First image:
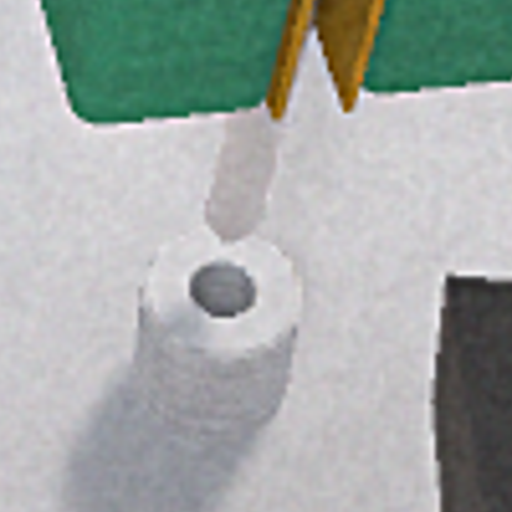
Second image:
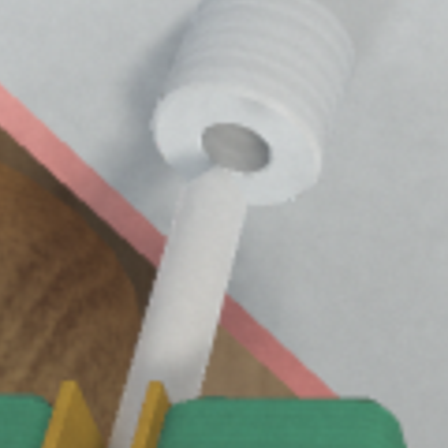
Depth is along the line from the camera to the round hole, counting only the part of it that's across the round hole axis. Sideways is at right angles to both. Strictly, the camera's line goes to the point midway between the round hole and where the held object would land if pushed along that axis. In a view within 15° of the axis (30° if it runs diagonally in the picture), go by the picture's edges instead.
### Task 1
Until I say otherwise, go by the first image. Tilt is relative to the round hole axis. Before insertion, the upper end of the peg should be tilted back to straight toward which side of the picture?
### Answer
Left

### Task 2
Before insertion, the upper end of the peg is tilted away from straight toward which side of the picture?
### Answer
Right

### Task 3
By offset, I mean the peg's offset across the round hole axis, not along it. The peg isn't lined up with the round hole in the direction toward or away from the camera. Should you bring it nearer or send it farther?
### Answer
Nearer

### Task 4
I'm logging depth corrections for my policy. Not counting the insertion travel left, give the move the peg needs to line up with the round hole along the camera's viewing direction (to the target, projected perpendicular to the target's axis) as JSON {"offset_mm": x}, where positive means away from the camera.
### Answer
{"offset_mm": -1.7}

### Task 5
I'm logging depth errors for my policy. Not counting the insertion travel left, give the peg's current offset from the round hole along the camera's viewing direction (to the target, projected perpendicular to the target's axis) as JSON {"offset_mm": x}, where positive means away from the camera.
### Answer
{"offset_mm": 1.7}
